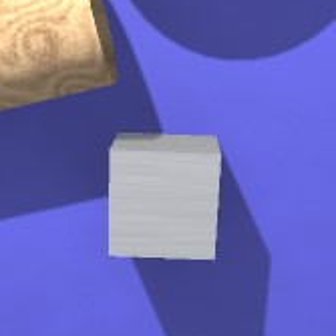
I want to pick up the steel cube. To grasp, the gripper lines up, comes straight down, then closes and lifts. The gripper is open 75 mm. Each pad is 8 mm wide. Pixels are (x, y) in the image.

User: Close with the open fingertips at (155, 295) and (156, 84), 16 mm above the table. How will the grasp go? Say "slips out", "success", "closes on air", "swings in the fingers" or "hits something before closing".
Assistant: success
